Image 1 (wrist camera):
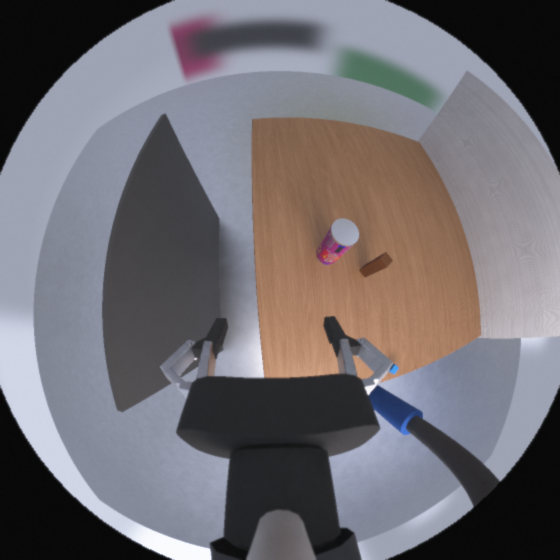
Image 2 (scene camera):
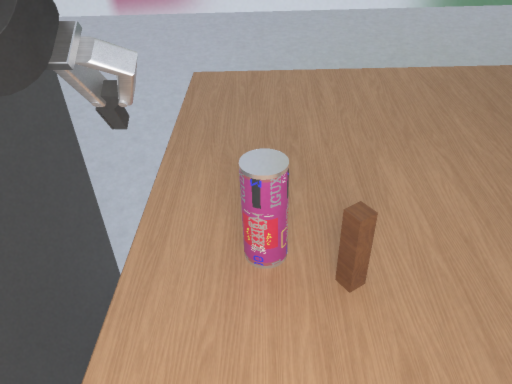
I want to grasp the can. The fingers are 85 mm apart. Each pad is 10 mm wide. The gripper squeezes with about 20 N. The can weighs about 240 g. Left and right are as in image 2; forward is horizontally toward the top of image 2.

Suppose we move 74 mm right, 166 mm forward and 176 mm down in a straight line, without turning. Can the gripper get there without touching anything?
No
